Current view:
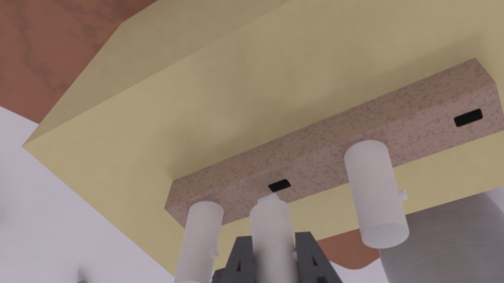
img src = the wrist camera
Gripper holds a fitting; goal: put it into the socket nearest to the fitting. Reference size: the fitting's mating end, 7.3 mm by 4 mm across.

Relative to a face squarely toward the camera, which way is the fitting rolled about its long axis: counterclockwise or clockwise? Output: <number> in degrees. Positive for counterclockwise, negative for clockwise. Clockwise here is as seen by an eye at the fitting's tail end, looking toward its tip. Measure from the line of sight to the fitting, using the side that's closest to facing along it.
21
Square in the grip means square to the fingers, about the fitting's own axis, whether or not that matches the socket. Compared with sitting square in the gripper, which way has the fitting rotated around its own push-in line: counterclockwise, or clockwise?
It has rotated counterclockwise, by 23 degrees.
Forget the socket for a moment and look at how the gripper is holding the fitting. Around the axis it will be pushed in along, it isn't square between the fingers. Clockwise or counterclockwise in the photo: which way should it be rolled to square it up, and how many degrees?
clockwise, 23 degrees
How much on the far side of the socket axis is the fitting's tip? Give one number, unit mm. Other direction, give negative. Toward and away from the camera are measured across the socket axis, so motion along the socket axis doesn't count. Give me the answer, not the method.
3
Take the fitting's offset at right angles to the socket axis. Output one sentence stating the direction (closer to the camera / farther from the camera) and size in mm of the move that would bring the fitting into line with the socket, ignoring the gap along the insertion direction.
Move it 3 mm closer to the camera.
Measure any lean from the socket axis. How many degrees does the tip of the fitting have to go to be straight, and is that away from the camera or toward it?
4°, toward the camera
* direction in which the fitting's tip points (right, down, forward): [-0.04, -0.57, 0.82]
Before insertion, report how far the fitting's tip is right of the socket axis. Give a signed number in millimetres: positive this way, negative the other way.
-4
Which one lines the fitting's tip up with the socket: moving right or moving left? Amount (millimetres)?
4 mm right
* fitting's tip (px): (268, 199)
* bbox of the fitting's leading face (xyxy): [256, 192, 280, 206]
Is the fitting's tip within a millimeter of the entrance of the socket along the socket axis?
no
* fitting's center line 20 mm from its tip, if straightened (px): (266, 246)
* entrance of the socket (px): (279, 185)
